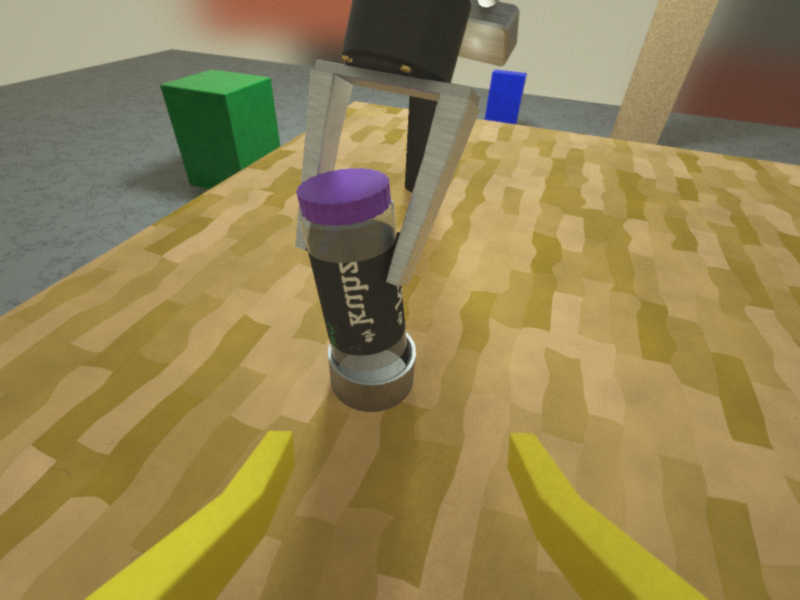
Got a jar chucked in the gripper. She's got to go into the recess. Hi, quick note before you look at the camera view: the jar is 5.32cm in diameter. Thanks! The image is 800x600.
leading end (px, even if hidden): [369, 345]
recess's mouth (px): [372, 350]
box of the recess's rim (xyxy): [334, 324, 409, 380]
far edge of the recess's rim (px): [371, 324]
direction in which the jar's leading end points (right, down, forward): [0.08, 0.80, 0.59]
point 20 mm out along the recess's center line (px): [372, 330]
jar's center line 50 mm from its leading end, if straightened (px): [369, 290]
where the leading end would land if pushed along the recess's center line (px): [369, 350]
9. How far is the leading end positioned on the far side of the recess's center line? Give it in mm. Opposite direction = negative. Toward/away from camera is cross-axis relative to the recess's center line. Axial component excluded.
0
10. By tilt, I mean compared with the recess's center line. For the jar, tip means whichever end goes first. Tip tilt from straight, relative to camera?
3.8° toward the camera.
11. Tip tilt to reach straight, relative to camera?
3.8° away from the camera.
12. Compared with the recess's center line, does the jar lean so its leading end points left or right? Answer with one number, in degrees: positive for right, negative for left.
6.6
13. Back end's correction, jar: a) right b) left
a
